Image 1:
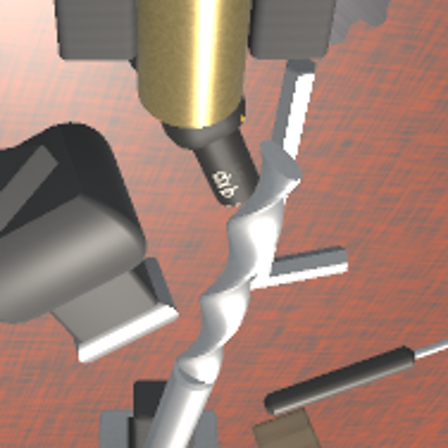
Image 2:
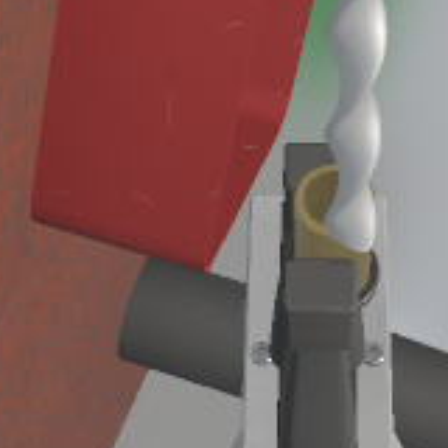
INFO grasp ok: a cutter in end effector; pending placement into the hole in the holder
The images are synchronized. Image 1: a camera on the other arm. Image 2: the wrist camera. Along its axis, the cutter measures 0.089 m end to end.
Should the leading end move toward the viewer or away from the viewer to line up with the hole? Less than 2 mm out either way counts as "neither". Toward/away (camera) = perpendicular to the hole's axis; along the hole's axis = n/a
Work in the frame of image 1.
neither

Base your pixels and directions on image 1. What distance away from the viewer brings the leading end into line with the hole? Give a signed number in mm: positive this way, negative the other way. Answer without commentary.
0.4

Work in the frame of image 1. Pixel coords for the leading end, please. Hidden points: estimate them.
(281, 160)

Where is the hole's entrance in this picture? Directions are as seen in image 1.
(189, 90)

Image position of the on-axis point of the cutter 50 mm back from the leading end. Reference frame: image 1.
(194, 372)

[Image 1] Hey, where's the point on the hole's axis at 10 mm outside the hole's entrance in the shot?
(187, 152)

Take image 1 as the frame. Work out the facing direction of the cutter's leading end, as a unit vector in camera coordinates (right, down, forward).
[0.14, -0.53, -0.84]

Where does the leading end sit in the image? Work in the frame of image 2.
(349, 236)

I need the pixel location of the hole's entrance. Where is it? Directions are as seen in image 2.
(335, 198)

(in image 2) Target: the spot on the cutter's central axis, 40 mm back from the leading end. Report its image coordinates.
(356, 16)

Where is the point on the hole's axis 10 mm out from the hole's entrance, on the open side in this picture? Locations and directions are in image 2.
(336, 163)

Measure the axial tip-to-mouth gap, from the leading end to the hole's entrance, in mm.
9.7 mm

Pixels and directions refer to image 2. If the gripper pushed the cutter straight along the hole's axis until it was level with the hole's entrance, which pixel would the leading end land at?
(347, 268)

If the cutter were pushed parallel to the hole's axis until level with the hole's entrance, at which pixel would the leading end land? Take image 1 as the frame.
(289, 100)
